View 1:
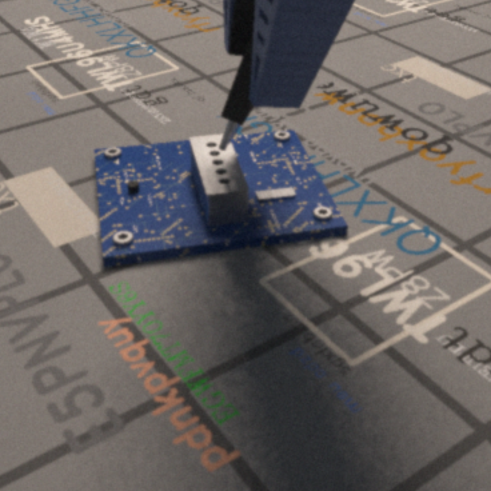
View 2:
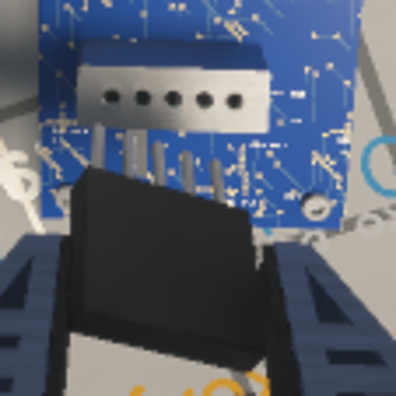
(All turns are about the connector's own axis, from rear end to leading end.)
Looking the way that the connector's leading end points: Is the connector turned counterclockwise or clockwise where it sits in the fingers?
clockwise
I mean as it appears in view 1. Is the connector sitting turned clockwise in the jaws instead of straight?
yes
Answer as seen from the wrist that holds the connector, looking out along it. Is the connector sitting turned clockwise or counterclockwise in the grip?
clockwise
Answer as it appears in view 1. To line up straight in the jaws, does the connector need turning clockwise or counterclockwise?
counterclockwise
